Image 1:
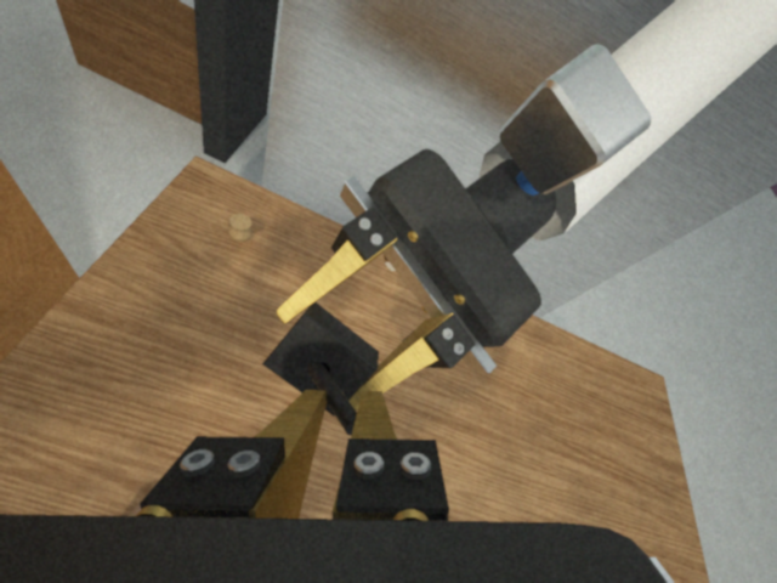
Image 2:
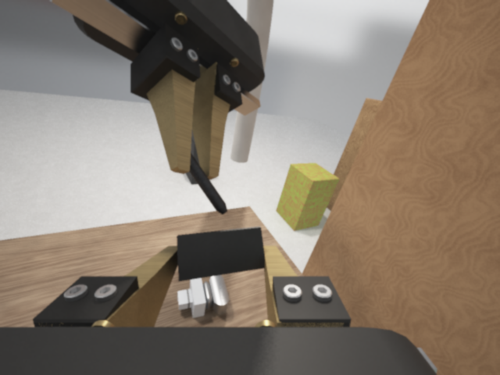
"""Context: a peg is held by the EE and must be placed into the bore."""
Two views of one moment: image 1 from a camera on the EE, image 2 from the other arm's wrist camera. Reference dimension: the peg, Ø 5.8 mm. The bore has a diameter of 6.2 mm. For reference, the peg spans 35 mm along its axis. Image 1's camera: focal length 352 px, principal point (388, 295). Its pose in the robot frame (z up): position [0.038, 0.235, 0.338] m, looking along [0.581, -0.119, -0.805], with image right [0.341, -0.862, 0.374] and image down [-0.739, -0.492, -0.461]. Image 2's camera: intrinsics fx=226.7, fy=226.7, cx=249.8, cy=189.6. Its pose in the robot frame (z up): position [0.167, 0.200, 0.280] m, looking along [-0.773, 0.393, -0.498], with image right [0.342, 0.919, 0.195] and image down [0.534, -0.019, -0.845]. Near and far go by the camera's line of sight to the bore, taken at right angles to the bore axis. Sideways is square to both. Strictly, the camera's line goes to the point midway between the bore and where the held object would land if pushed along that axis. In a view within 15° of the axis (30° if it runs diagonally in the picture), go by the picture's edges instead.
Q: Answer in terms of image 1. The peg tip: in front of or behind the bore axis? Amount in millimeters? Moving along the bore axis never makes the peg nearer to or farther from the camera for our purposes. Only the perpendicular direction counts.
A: 5 mm in front
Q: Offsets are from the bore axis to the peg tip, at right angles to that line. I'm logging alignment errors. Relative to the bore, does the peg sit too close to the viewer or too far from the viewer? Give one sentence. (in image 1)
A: It sits too close to the viewer.
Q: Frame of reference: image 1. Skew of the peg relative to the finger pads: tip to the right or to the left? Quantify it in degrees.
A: 32° left
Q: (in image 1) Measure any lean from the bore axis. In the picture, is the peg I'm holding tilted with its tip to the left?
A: Yes
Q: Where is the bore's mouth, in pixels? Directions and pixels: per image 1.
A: (322, 369)
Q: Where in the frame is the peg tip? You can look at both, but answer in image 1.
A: (312, 364)
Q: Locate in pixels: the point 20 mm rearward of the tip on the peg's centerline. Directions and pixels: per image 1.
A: (334, 397)
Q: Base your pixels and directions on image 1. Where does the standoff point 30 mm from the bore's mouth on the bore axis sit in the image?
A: (304, 412)
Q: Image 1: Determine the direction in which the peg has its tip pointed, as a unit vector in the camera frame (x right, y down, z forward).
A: [-0.52, -0.37, 0.77]
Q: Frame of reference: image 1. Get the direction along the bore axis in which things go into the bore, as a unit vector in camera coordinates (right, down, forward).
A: [0.00, -0.24, 0.97]
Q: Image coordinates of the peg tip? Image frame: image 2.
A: (224, 212)
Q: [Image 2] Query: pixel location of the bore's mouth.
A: (214, 233)
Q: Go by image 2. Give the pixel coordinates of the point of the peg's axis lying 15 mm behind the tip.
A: (207, 187)
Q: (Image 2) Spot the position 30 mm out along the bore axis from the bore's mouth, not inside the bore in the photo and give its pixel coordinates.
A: (209, 175)
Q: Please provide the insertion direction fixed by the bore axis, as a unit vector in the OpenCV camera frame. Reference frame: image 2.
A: [0.12, 0.96, -0.24]
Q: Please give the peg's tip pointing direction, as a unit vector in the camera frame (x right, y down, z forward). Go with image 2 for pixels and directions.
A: [0.55, 0.83, 0.11]
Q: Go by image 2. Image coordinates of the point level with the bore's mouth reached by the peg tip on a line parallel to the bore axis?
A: (226, 231)
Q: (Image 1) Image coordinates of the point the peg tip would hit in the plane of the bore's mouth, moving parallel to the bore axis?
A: (317, 354)
